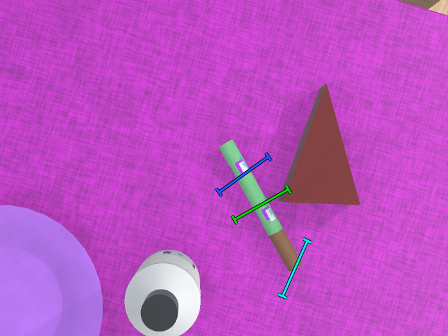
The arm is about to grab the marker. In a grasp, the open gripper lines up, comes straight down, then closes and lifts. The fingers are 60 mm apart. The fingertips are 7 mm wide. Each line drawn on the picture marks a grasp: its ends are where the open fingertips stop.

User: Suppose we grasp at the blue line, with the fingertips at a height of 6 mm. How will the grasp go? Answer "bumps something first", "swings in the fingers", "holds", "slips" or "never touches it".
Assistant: holds
